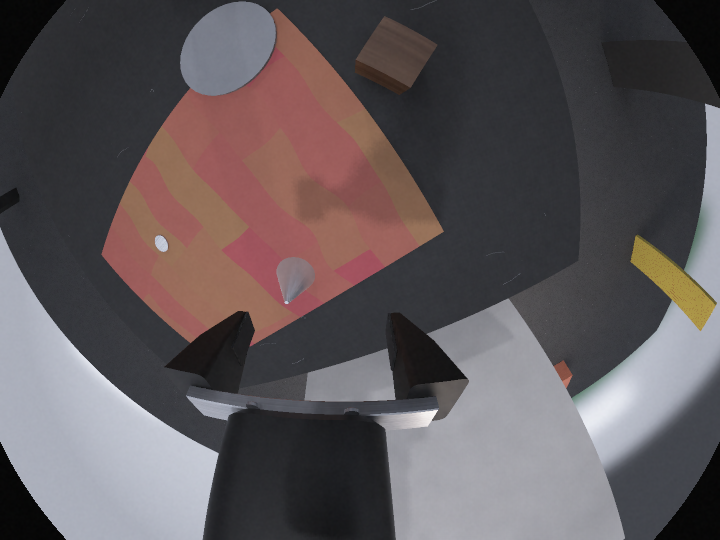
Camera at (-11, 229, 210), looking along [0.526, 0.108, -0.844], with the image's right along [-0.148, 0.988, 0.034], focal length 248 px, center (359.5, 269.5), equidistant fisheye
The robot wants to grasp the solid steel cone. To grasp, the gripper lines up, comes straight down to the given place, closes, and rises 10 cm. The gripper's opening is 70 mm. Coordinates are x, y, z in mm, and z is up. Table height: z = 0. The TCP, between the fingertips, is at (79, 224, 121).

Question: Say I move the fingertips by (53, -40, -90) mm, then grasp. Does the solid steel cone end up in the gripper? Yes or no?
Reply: Yes

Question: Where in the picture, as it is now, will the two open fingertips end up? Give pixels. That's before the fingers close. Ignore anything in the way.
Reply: (247, 289) and (319, 289)

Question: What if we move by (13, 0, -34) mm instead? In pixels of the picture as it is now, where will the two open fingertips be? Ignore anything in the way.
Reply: (269, 299) and (375, 299)

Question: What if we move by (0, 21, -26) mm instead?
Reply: (299, 294) and (415, 294)
